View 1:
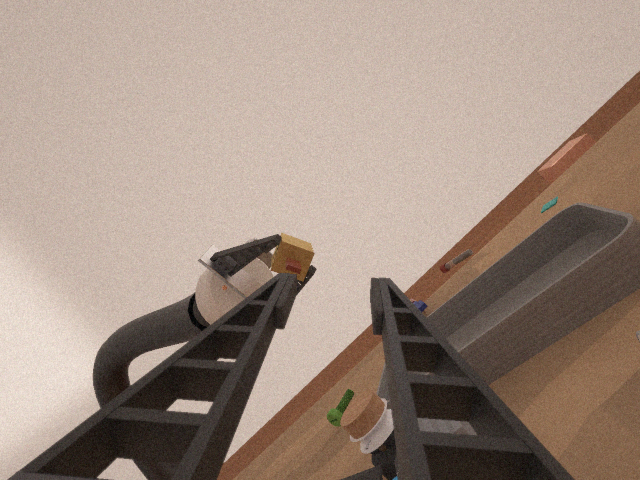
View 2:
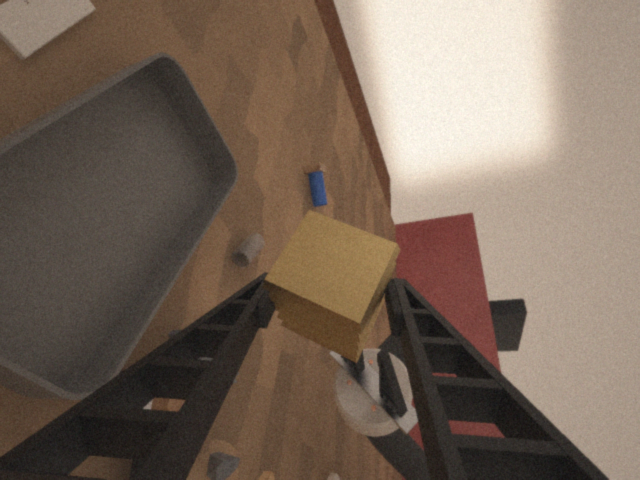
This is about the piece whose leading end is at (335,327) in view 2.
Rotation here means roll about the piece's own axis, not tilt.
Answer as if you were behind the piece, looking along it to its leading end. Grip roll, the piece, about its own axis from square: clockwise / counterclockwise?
Clockwise
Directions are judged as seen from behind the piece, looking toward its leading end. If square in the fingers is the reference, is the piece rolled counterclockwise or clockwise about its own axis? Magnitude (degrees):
23° clockwise
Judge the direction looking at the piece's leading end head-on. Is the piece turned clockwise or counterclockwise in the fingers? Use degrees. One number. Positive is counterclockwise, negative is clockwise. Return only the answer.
23
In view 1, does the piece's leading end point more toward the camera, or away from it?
Toward
